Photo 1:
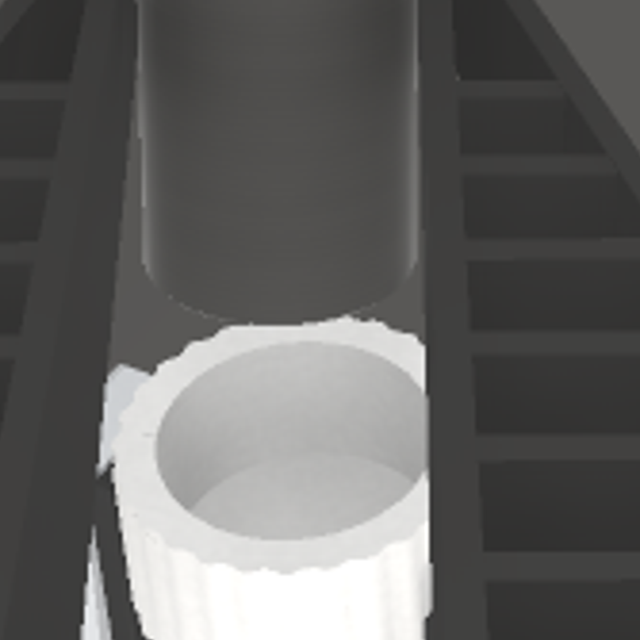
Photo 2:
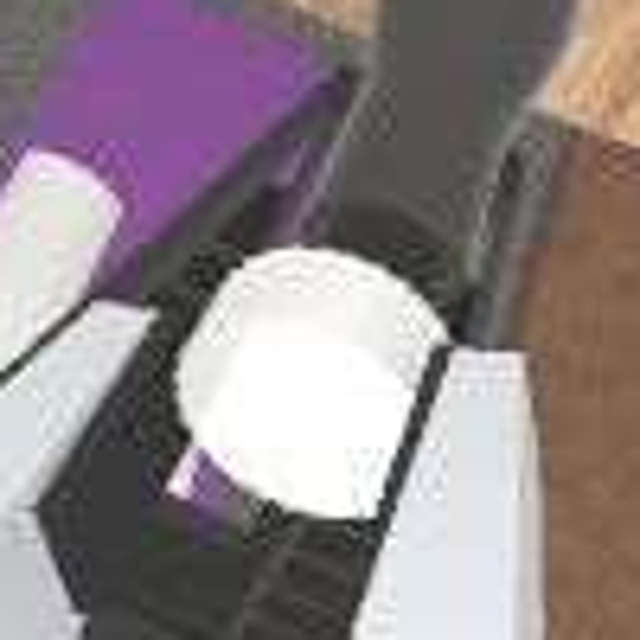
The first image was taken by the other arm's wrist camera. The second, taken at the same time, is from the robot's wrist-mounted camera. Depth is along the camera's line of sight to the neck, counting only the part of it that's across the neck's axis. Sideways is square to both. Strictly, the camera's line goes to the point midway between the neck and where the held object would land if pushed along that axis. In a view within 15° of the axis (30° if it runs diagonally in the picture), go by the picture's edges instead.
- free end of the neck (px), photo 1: [280, 260]
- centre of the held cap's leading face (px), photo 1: [295, 437]
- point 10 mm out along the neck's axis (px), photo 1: [281, 395]
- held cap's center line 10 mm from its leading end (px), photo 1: [308, 547]
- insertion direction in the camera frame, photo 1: [0.00, -0.93, -0.36]
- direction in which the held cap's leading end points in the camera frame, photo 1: [-0.07, -0.84, -0.54]
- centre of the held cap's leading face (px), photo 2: [335, 348]
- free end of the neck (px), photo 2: [382, 258]
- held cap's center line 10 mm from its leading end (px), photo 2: [307, 409]
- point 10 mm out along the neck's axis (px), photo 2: [357, 328]
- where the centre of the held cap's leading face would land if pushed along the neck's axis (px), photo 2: [364, 267]
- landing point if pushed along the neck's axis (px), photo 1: [294, 280]
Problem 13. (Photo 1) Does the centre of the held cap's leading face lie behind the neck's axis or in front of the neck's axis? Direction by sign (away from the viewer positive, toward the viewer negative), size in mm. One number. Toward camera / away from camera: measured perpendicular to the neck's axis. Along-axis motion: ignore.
-2.7
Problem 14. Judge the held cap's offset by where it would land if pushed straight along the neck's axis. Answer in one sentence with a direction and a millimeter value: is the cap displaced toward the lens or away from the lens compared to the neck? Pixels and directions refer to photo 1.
It is displaced 2.7 mm toward the lens.
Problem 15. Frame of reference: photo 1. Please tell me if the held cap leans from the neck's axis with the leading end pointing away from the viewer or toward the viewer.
toward
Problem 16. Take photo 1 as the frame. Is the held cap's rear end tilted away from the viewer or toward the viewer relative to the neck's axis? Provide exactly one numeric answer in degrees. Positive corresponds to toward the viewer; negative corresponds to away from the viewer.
-12
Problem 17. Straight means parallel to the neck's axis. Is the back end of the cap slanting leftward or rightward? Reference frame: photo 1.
It slants rightward.
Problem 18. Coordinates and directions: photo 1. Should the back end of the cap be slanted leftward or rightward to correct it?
It should be slanted leftward.
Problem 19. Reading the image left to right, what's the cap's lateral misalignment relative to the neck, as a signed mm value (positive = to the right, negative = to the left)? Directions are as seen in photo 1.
+0.9 mm
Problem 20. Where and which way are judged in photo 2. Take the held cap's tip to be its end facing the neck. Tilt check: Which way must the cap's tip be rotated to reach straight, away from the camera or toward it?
The tip must be rotated 12° toward the camera.
